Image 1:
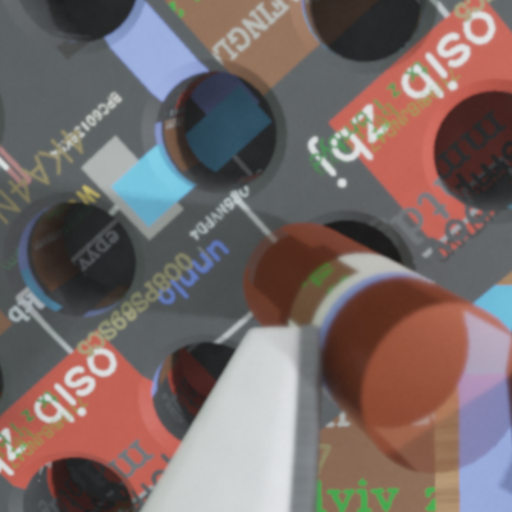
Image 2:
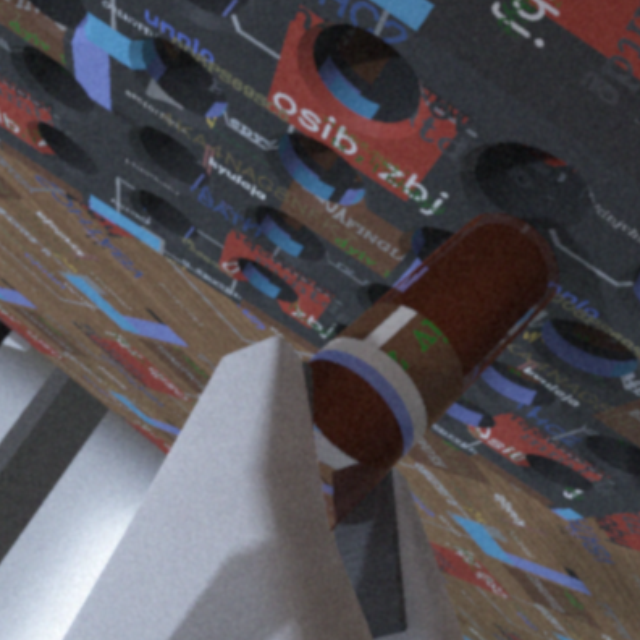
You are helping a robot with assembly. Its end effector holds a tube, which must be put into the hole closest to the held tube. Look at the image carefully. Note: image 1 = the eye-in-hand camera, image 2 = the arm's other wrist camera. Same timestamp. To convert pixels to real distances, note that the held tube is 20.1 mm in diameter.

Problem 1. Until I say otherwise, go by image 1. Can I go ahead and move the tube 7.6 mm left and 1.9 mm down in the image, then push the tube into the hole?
Not yet. That move goes the wrong way. Swing the tube's tail end 20° left, pivoting on its leading end. Move the tube 7.6 mm right and 1.9 mm down in the image. Then slide it straight in.
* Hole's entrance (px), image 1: (346, 280)
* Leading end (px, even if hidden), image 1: (300, 280)
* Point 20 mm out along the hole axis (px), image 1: (342, 307)
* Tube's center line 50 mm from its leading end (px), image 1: (408, 361)
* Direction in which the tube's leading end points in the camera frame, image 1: [-0.34, -0.22, 0.91]
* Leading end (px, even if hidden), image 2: (509, 261)
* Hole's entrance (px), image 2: (526, 196)
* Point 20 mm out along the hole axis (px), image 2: (474, 285)
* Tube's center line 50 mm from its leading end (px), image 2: (332, 430)
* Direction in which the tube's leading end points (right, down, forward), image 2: [0.65, -0.57, 0.50]
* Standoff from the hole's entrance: 8.5 mm
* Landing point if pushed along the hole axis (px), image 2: (530, 225)
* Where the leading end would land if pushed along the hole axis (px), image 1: (303, 269)
